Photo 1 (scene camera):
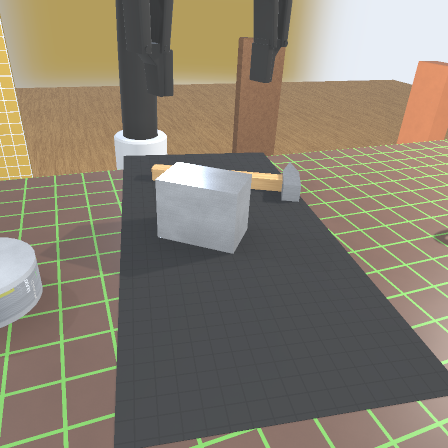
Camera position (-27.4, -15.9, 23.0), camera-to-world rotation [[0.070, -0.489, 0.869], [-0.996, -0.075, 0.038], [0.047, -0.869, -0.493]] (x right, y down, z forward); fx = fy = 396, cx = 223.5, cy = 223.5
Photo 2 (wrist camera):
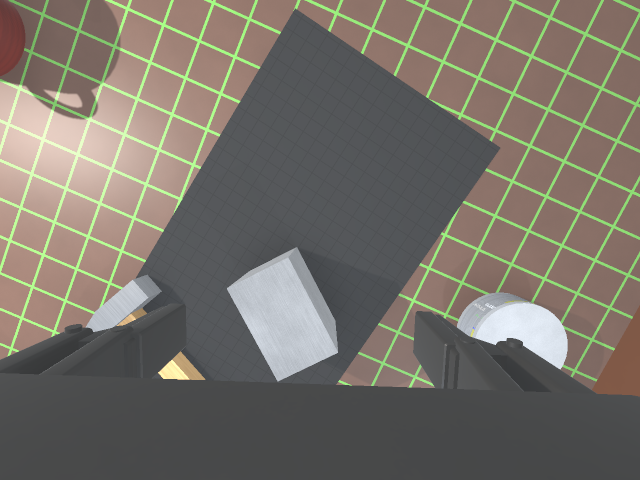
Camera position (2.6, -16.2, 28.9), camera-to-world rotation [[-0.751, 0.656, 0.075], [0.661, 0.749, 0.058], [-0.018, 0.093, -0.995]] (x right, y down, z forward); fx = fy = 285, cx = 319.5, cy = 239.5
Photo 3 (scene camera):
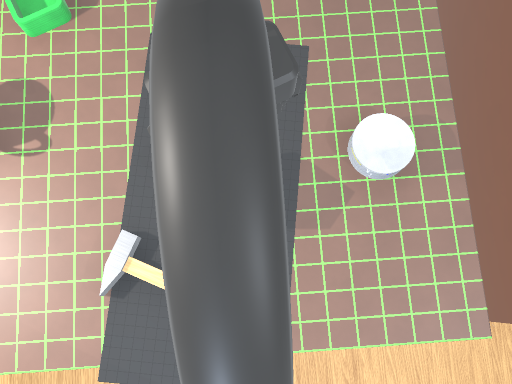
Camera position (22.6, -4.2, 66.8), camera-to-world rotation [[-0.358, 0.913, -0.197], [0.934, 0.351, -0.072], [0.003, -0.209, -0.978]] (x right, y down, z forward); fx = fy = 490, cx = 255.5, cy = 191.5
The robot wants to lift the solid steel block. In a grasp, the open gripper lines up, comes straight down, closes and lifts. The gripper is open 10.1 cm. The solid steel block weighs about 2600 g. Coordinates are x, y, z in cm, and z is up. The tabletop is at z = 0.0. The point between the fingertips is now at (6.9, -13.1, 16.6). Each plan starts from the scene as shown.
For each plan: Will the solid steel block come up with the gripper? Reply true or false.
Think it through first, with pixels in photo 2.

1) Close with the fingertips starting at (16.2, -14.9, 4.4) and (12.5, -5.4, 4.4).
Open fingertips: (221, 325) and (321, 376)
Their height above the table: 4.4 cm
Way in: clear.
The fingers overlap it by 2.5 cm from their tips.
They meet a corner or a slope.
That's too steep for friction to hold.
Answer: false

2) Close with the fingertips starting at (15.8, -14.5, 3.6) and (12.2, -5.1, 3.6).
Open fingertips: (229, 322) and (326, 371)
Their height above the table: 3.6 cm
Way in: clear.
The fingers overlap it by 3.3 cm from their tips.
They meet a corner or a slope.
That's too steep for friction to hold.
Answer: false
